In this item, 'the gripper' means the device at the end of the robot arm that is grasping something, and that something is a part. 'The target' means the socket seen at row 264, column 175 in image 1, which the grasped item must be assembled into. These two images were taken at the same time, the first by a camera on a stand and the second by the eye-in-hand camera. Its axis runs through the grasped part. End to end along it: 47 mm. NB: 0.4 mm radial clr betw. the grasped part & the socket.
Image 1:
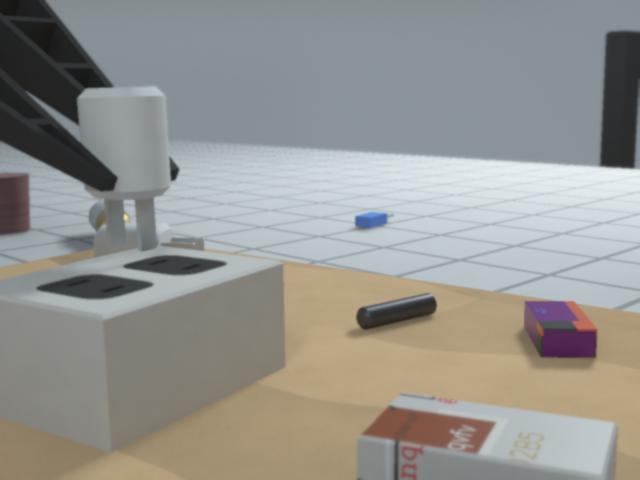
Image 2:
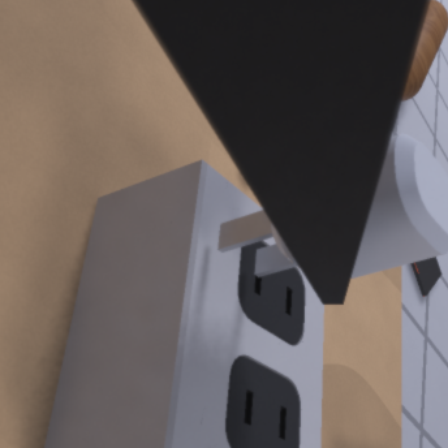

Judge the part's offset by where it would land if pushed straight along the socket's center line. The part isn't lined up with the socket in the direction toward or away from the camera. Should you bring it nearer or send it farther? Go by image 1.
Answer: Nearer

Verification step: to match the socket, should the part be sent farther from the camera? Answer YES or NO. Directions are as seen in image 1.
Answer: NO

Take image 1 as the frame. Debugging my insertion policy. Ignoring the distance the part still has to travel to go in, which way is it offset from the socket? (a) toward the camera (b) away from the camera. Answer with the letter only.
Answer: b

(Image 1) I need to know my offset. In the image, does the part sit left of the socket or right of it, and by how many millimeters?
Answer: Left of it, 12.0 mm
